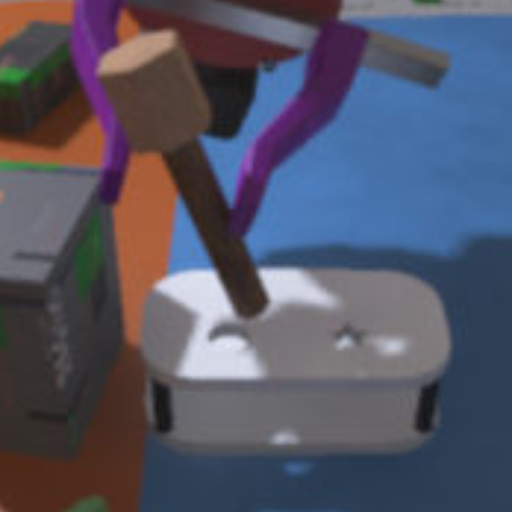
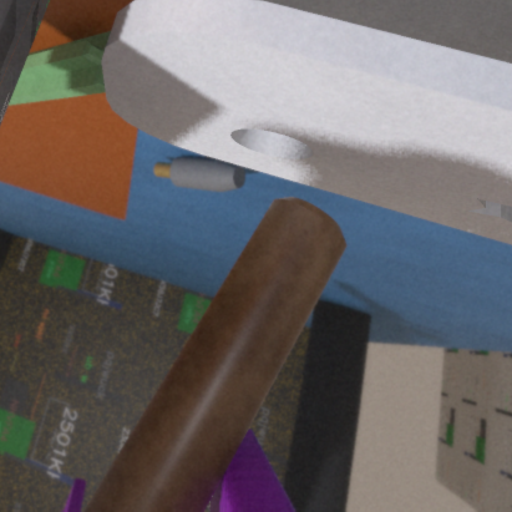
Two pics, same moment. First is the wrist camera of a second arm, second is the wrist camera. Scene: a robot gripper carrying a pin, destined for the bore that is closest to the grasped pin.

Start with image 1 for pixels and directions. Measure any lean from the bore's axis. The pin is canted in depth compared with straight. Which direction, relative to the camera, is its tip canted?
Toward the camera

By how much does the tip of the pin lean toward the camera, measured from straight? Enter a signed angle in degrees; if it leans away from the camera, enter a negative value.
3°

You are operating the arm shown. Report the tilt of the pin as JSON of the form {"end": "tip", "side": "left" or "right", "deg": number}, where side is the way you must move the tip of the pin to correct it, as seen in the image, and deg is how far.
{"end": "tip", "side": "left", "deg": 20}

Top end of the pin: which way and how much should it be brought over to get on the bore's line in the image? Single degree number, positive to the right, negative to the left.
20°

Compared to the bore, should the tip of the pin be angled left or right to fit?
Left.

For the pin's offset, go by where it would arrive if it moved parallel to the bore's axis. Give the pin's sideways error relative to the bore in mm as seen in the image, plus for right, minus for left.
+6.3 mm

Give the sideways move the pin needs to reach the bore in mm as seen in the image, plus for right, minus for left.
-6.3 mm

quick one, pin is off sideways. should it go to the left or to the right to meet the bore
to the left

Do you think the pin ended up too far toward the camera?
No
